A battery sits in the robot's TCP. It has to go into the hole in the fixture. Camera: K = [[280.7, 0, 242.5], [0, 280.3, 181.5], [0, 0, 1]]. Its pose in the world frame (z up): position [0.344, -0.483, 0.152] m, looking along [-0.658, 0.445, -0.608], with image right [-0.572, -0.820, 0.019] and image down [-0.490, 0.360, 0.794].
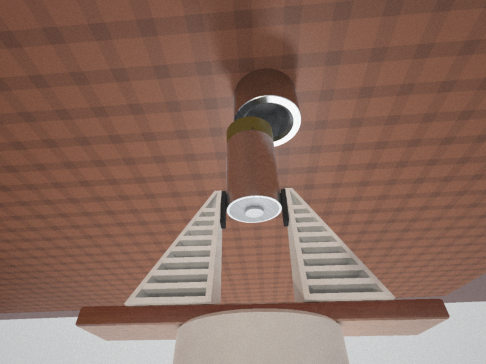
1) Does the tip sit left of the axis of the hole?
yes
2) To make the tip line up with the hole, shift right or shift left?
right
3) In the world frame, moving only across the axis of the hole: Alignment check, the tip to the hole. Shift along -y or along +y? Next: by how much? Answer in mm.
-y, 8.9 mm
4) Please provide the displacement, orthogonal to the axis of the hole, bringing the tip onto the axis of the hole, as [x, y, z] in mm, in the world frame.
[-6.0, -8.9, 0.0]
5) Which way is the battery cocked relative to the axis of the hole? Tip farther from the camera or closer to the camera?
closer
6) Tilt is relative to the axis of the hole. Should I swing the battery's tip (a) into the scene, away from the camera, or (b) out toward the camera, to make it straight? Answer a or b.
a
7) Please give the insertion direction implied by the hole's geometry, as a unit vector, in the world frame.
[0.00, 0.00, -1.00]
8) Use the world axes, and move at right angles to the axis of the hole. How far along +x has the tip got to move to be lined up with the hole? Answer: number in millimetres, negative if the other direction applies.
-6.0
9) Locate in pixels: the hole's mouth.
[267, 124]
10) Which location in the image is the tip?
[249, 133]
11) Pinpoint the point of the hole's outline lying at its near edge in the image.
[266, 105]
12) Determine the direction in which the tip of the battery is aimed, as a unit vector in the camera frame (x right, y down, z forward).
[-0.03, -0.82, 0.57]
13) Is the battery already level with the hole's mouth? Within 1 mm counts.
no
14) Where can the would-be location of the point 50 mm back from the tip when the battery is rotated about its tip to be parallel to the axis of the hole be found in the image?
[252, 208]
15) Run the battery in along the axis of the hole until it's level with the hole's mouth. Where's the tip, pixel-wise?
[248, 124]
